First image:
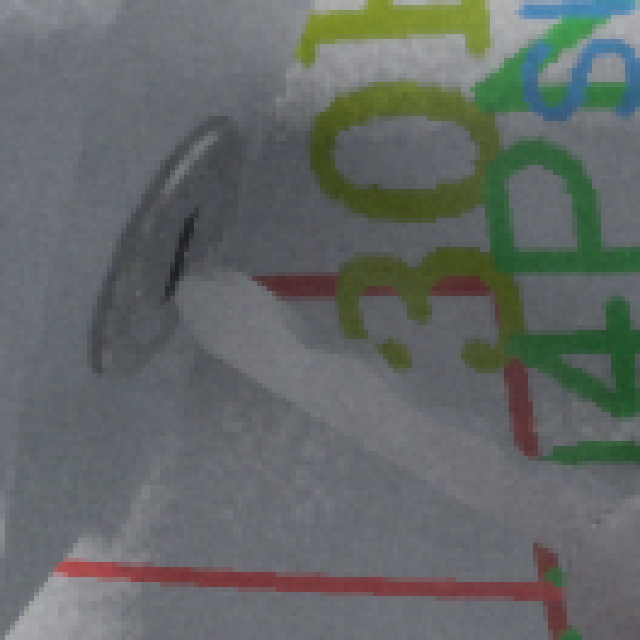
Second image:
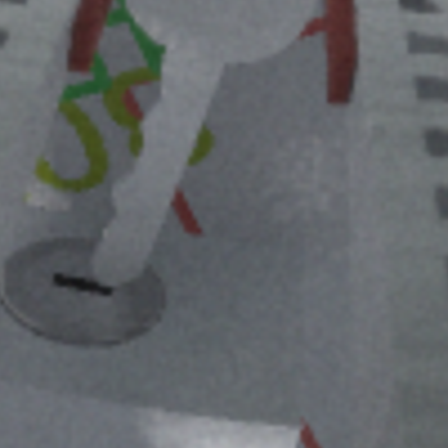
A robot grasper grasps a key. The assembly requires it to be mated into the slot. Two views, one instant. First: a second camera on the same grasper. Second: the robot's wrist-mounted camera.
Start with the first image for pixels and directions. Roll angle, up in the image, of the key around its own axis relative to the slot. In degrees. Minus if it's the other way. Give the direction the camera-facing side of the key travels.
0.0
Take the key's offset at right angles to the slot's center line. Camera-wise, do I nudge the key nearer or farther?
nearer
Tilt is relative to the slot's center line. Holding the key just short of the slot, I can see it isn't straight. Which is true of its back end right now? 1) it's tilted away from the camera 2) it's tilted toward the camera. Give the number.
1
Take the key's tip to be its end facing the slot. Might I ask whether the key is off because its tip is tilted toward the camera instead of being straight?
Yes
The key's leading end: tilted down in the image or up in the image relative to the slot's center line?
Up
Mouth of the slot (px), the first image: (179, 255)
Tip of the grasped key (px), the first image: (183, 279)
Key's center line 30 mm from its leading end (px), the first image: (575, 513)
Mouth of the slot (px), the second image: (82, 285)
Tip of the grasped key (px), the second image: (106, 280)
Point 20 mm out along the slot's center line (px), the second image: (107, 145)
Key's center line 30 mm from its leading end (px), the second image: (191, 60)
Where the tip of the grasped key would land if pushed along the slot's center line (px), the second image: (105, 282)
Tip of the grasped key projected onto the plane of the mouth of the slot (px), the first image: (179, 277)
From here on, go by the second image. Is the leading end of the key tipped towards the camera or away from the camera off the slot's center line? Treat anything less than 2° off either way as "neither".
Towards
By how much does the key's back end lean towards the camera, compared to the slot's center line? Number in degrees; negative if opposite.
-3.7
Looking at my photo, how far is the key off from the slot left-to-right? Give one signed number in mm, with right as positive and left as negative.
+2 mm
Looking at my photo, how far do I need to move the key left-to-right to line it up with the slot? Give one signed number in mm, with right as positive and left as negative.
-2 mm
